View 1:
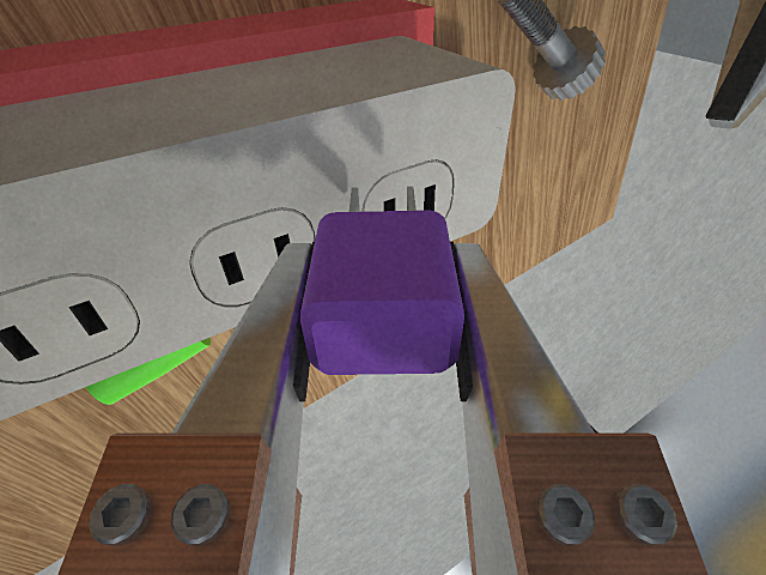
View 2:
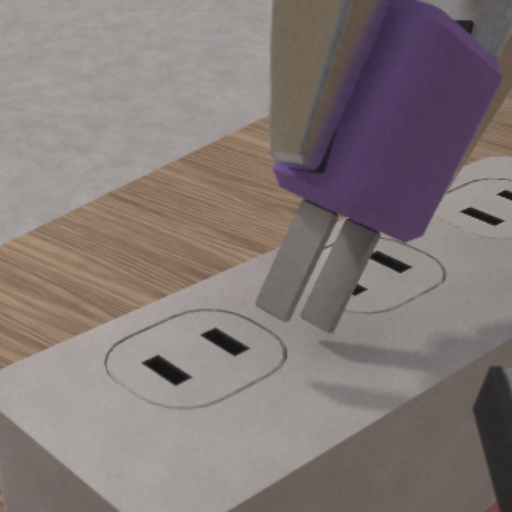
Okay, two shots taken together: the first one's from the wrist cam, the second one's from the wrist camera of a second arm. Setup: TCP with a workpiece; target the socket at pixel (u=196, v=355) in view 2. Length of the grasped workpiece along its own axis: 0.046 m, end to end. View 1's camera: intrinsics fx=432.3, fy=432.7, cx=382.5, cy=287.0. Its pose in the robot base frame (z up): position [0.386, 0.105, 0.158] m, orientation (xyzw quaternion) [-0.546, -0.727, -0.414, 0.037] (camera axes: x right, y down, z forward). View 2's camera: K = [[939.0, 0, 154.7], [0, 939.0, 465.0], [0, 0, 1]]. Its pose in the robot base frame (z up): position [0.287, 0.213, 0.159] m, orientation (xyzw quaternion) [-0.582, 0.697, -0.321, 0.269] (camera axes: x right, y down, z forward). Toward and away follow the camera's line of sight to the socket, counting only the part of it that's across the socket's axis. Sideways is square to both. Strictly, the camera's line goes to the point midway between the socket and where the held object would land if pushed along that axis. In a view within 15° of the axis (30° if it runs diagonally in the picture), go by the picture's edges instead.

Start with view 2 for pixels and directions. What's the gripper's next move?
Tilt the workpiece's back end 21° to the left and 23° toward the viewer, pivoting on its tip. Shift the workpiece 15.1 mm to the left and 2.1 mm toward the viewer. Then guide it straight in.
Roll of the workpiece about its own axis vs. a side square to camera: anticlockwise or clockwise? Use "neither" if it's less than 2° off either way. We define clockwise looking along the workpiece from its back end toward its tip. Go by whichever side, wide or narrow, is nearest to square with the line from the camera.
clockwise
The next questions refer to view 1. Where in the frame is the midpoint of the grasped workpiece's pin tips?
[382, 198]
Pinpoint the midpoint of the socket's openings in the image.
[410, 206]
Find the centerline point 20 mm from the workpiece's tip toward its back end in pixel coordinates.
[382, 249]
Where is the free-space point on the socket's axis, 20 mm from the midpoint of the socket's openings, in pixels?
[455, 243]
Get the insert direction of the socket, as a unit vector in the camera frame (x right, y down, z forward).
[-0.51, -0.56, 0.65]
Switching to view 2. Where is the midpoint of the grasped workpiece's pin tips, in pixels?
[293, 320]
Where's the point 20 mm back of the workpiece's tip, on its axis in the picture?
[351, 199]
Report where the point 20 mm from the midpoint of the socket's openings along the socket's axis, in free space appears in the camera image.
[200, 242]
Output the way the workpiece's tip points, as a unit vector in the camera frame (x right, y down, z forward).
[-0.39, 0.87, 0.31]
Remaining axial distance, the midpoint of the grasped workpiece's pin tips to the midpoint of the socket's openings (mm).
6.4 mm
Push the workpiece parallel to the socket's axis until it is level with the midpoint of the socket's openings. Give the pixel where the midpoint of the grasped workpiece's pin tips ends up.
[290, 354]
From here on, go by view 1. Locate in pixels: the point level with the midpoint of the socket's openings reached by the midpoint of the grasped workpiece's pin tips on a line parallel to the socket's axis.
[369, 186]
